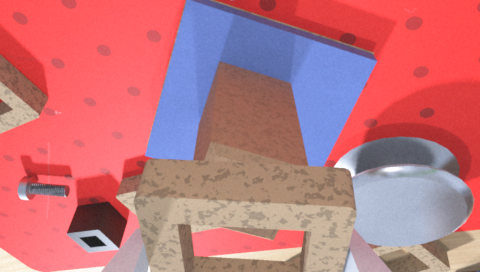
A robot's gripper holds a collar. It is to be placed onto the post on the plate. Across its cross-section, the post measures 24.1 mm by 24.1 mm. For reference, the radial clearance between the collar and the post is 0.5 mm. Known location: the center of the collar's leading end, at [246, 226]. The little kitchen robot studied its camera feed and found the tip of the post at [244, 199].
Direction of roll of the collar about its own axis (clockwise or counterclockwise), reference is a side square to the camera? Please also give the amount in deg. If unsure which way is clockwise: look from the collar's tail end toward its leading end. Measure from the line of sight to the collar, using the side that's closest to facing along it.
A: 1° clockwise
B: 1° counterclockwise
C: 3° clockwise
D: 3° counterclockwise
D
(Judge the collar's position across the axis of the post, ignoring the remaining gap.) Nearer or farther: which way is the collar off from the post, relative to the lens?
Nearer
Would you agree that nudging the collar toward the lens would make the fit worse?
Yes
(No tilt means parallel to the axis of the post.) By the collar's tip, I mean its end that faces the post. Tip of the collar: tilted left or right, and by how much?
Right by 4°
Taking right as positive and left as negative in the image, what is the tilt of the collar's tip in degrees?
4°
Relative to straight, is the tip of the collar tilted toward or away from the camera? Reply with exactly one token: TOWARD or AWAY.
TOWARD
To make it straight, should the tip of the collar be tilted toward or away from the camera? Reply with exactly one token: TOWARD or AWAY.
AWAY
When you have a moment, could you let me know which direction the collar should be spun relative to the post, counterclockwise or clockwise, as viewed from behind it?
Clockwise
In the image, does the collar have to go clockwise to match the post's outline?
Yes.
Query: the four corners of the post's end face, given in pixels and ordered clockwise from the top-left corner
[216, 155], [298, 178], [269, 238], [192, 219]
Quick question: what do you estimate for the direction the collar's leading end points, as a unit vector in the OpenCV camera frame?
[0.08, -0.67, 0.74]
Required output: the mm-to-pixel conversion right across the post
4.2
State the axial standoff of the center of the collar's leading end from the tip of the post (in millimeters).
10.7 mm
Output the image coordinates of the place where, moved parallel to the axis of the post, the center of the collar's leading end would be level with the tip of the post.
[246, 195]
